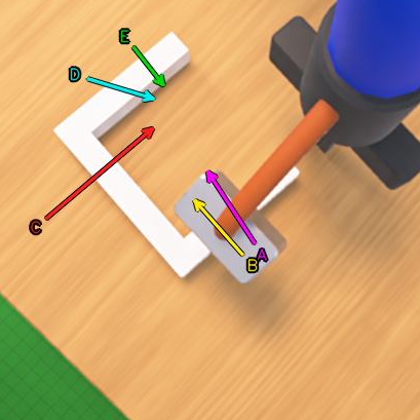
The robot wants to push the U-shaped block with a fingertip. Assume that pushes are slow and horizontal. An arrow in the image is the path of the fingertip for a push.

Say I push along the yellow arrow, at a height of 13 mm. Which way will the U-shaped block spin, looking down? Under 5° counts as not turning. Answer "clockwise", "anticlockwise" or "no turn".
no turn
